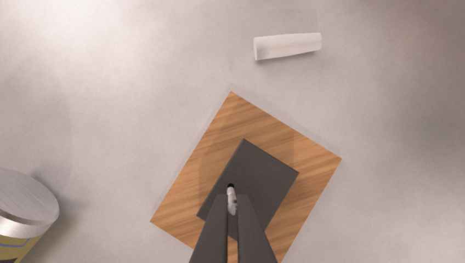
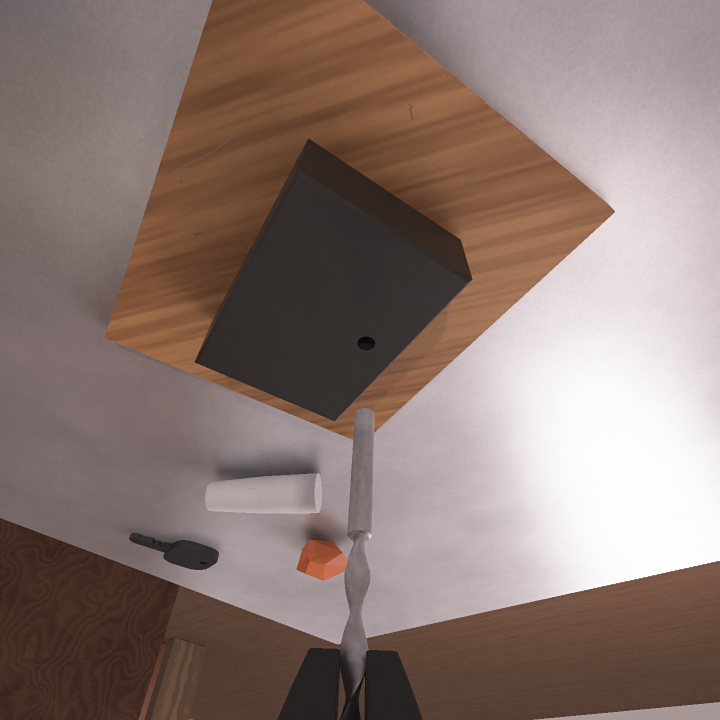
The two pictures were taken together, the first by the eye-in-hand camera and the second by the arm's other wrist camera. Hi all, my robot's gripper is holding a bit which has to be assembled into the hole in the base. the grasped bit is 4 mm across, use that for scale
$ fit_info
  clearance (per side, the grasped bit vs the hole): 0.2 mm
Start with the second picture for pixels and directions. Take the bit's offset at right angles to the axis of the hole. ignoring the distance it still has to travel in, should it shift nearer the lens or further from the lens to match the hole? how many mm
nearer the lens, 0.7 mm
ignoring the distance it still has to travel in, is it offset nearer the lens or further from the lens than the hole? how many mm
further from the lens, 0.7 mm
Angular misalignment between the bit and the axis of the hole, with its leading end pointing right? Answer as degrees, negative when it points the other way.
1
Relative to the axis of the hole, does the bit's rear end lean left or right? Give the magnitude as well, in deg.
left, 1°
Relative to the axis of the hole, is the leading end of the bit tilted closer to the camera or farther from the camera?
closer
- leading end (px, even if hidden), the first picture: (230, 190)
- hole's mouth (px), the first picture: (230, 186)
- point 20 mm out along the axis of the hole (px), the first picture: (230, 191)
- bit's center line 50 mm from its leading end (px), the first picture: (232, 206)
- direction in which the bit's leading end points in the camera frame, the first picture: [-0.02, 0.09, 1.00]
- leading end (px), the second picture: (364, 412)
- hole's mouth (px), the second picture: (366, 343)
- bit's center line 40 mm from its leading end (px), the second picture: (354, 637)
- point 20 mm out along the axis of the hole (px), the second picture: (364, 407)
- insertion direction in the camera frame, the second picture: [0.03, -0.68, 0.73]
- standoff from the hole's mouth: 20.9 mm
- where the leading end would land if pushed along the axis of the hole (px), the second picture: (366, 345)
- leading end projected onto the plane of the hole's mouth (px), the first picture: (230, 185)
